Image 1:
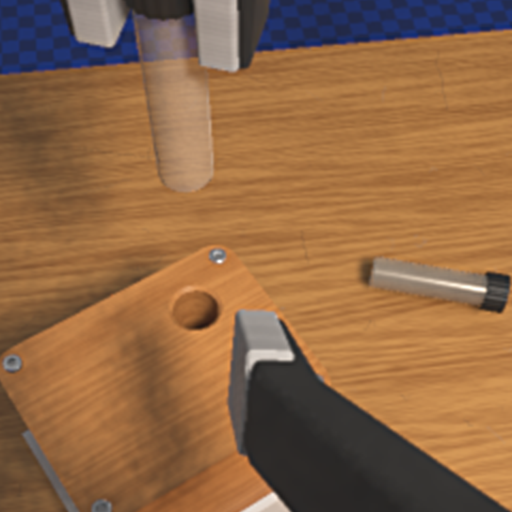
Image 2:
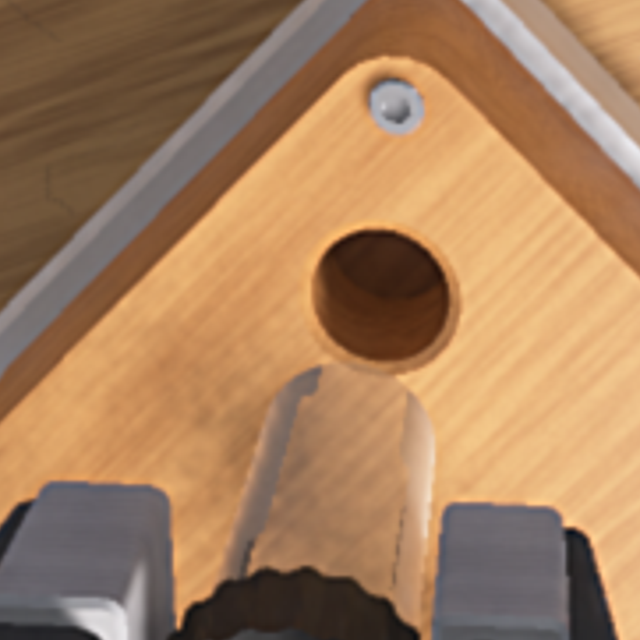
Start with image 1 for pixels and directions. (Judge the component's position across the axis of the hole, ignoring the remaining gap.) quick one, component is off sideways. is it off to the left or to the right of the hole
to the right
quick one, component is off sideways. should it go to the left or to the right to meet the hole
to the left
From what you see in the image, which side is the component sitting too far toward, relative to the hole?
The right
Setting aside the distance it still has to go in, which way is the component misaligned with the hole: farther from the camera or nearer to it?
Farther
